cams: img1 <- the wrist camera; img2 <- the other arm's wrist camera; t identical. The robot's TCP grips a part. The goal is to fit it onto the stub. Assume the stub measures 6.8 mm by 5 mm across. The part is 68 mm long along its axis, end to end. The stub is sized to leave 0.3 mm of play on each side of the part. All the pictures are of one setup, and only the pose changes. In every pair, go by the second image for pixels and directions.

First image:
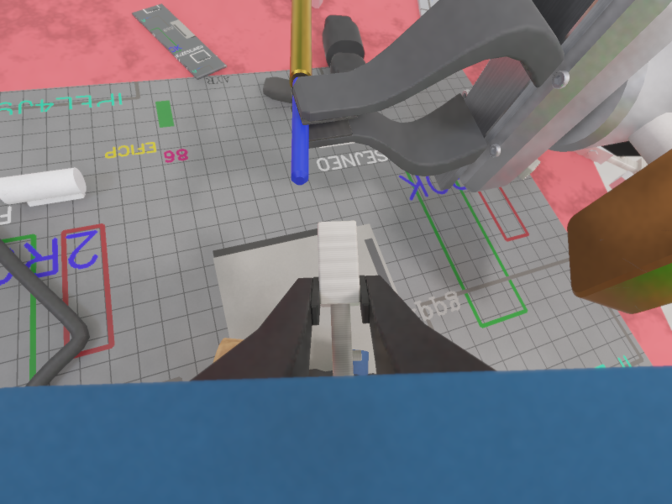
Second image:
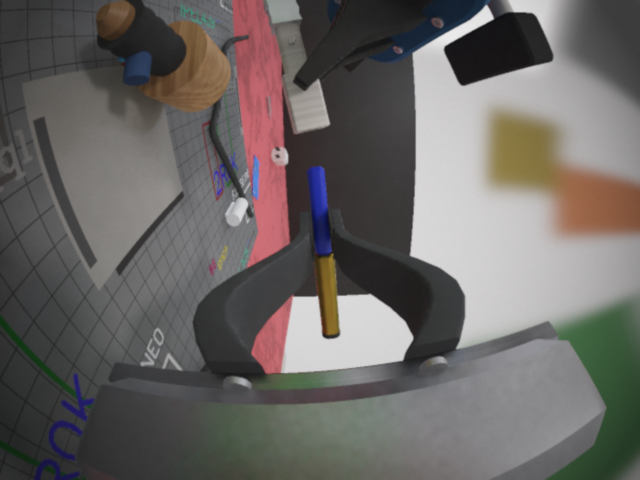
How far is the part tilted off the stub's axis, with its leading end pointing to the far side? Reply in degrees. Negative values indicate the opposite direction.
2

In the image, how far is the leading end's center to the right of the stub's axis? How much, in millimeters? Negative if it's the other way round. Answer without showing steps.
-0.1
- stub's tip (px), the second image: (315, 167)
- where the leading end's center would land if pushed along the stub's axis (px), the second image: (315, 168)
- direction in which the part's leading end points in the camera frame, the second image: [0.22, 0.91, 0.34]

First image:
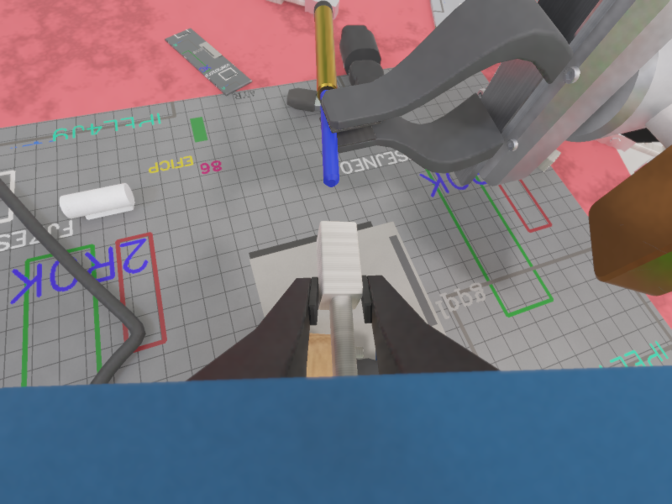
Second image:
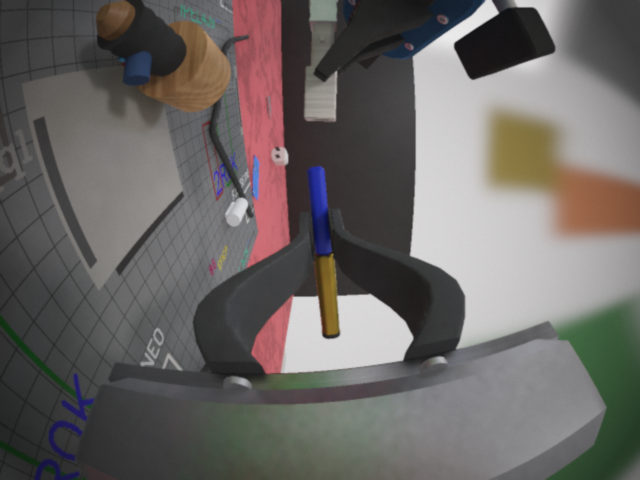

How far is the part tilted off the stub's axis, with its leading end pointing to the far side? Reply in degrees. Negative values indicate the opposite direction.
0

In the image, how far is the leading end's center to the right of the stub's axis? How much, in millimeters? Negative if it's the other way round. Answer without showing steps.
3.8
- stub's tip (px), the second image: (315, 167)
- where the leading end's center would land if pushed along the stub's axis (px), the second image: (324, 166)
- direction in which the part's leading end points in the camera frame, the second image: [-0.03, 0.95, 0.32]
